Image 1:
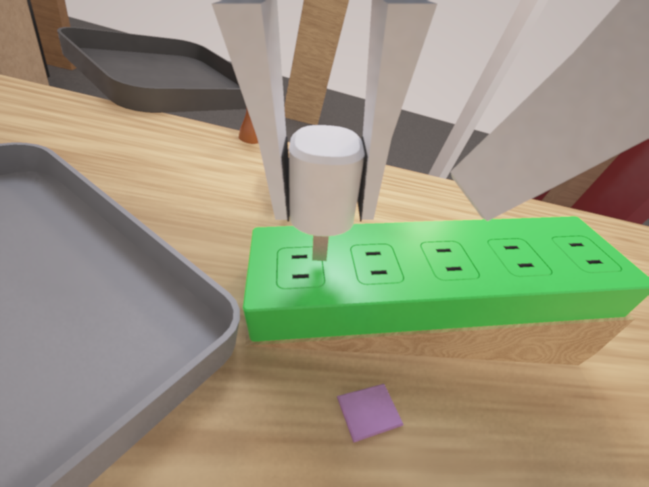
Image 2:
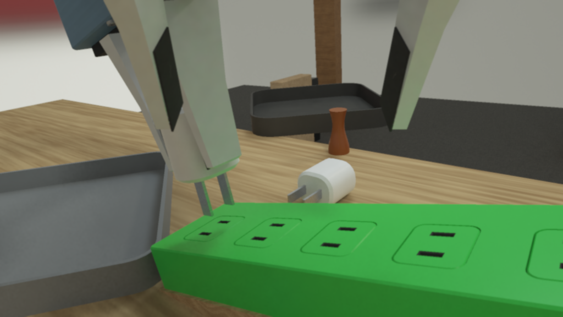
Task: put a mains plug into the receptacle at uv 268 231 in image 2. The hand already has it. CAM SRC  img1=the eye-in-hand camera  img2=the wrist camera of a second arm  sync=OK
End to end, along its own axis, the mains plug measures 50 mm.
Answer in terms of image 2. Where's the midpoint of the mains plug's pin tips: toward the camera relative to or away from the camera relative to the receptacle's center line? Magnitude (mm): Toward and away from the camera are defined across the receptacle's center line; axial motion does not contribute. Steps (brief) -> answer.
Image 2: tip at (219, 210), receptacle at (268, 231)
Image 1: tip at (319, 250), receptacle at (375, 262)
Let g be the gap along the axis, d the offset away from image 2's camera, and s the offset to the right in image 2
s ≈ -18.0 mm
In image 2 it looks 16.2 mm out along the axis: 0.93 g + 0.37 d + 0.02 s = 16.2
In image 1 it looks -25.2 mm across the axis (right is positive): -0.94 d + 0.35 s = -25.2
Solving: g = 9.8 mm, d = 20.1 mm
Answer: Away, 20.1 mm
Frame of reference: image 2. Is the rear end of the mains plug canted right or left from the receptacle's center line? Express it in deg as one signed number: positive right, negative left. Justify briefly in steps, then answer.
Tip at (219, 210)
10 mm back along its center line: (213, 190)
If it were straight, that would be at (213, 190)
The difference has a component of 0.5 px right
At about 2.18 px/mm, that's 0.5 / 2.18 = 0.2 mm
Its rear end leans asin(0.2 / 10) = 1° that way, so its tip points left
Answer: +1
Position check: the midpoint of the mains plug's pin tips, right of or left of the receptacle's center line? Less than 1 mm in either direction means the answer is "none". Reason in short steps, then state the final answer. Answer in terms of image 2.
Tip at (219, 210), receptacle at (268, 231)
Gap along the axis ≈ 9.9 mm
Pushed straight in, it lands at (225, 229)
Its miss has a component of 40.0 px left
Scale that way ≈ 2.22 px/mm
Offset = 40.0 / 2.22 = 18.0 mm
Answer: Left
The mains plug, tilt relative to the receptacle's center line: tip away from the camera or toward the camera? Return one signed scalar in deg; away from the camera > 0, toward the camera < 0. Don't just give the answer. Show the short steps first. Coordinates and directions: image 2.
If it were straight, the mains plug would be seen about 74° from end-on
It's seen about 72° from end-on
Its rear end leans 74 - 72 = 2° toward the camera, so its tip points away from the camera
Answer: +2
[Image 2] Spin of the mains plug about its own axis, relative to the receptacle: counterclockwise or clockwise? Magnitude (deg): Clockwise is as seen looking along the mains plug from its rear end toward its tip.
Clockwise, 5°
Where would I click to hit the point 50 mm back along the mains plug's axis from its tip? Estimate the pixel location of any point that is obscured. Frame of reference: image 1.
(327, 140)
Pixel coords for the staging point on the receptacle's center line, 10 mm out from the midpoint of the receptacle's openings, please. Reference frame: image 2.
(262, 210)
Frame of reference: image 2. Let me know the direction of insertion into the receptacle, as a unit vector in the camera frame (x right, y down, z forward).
[0.26, 0.94, 0.20]
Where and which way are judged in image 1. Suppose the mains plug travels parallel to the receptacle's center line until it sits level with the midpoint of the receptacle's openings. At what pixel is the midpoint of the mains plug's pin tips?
(319, 266)
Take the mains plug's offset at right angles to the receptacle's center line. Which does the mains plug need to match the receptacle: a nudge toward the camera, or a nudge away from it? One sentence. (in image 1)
It needs a nudge away from the camera.
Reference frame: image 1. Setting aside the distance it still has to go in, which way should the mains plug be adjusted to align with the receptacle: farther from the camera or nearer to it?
Farther
